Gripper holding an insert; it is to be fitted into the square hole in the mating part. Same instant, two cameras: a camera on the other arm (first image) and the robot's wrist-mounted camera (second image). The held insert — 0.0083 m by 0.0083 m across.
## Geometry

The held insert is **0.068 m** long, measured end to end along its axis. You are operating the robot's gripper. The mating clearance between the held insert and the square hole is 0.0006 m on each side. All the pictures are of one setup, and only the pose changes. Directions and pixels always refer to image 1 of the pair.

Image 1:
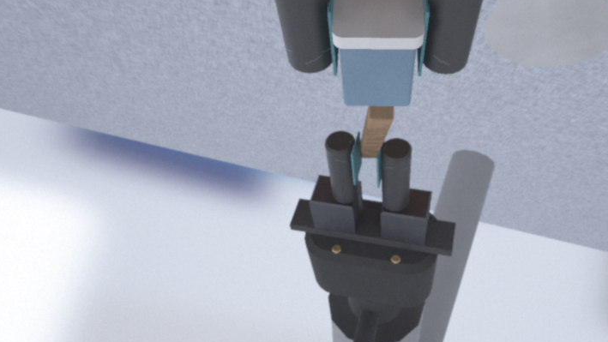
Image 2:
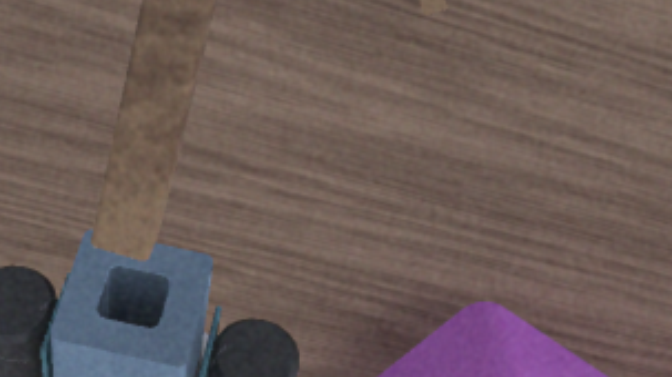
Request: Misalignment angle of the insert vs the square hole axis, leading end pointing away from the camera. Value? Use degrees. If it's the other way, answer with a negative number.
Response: -22
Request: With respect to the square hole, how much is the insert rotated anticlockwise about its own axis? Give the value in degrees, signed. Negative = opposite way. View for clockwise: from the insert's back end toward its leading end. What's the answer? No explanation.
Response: -1
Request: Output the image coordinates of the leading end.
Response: (381, 108)
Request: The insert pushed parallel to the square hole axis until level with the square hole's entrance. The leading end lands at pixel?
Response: (382, 80)

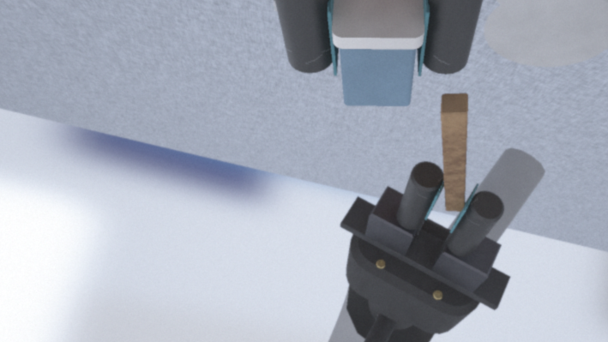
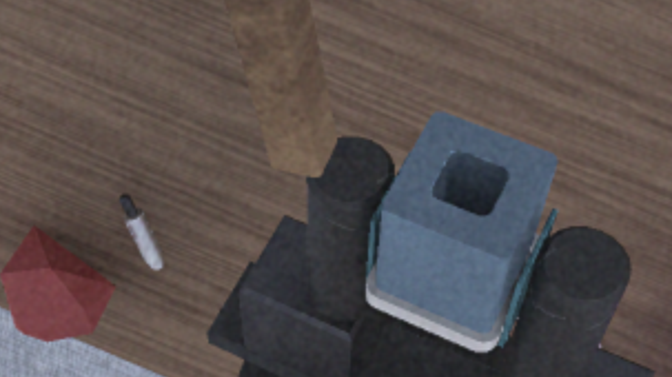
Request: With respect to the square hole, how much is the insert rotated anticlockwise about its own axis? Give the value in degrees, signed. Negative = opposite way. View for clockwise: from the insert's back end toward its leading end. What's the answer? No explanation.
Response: 5
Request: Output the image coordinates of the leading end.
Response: (454, 102)
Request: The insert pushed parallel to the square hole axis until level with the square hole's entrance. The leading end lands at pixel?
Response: (455, 99)
